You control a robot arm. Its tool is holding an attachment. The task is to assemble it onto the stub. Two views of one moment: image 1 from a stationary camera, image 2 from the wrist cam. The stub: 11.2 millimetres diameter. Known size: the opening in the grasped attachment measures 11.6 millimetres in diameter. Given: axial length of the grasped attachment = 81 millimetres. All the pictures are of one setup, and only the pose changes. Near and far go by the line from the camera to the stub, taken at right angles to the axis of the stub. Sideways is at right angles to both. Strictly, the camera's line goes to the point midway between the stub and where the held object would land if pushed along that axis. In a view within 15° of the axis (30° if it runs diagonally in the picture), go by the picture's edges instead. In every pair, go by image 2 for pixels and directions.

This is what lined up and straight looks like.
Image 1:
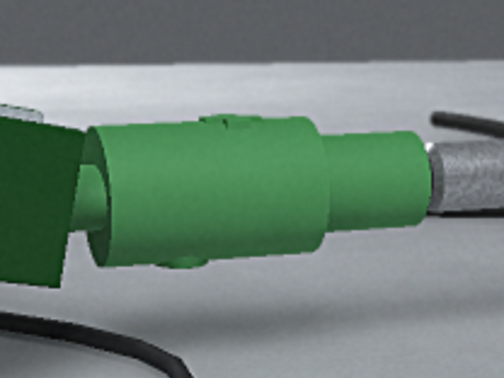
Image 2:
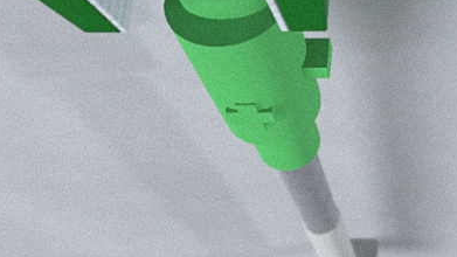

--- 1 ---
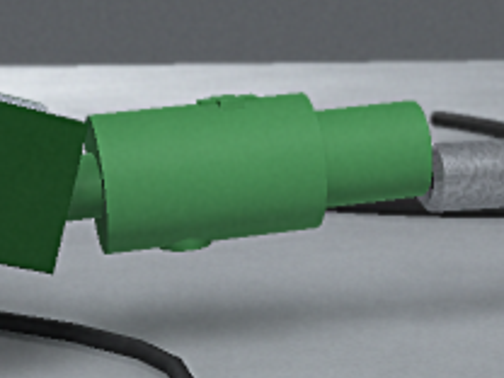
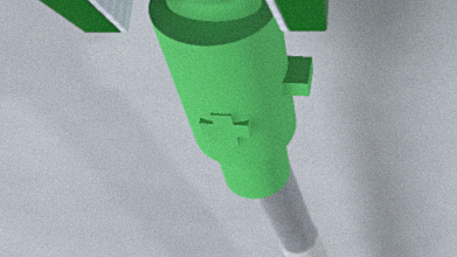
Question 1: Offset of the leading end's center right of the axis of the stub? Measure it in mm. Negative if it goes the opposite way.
-2.5
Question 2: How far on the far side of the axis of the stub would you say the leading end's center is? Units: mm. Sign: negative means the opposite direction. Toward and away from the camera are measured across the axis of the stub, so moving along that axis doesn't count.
-4.2

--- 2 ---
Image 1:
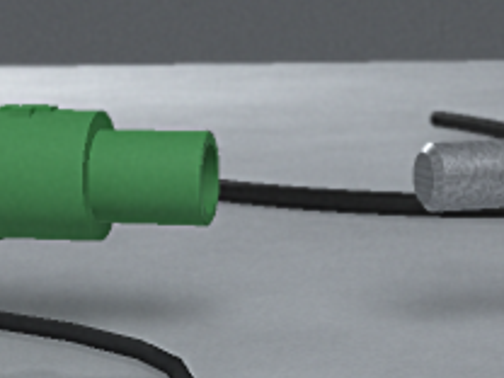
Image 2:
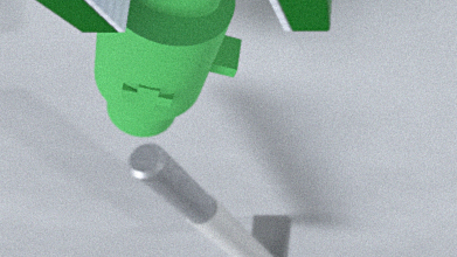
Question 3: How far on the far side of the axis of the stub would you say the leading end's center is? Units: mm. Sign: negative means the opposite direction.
-10.1

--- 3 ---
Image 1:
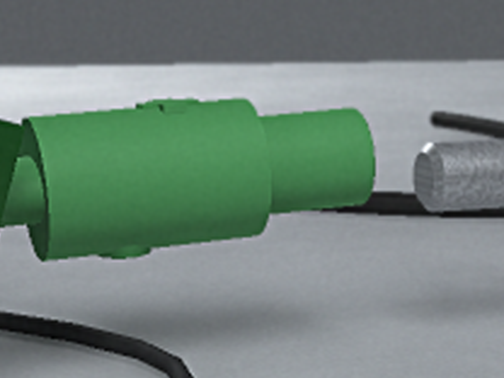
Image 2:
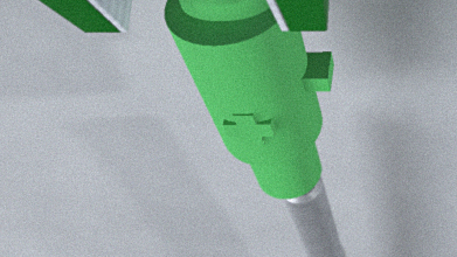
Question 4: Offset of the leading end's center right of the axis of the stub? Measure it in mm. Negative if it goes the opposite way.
-1.6
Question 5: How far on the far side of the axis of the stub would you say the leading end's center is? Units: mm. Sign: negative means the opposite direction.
-3.8
